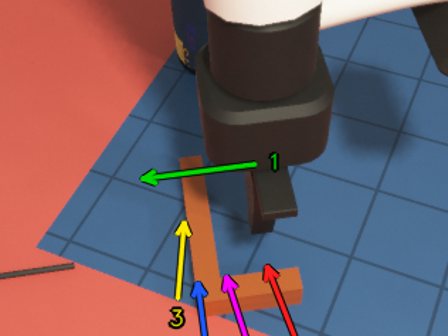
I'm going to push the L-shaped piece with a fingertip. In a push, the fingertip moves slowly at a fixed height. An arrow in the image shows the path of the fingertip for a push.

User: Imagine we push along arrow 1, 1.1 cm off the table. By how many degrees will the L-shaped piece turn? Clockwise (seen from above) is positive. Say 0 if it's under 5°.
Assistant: -31
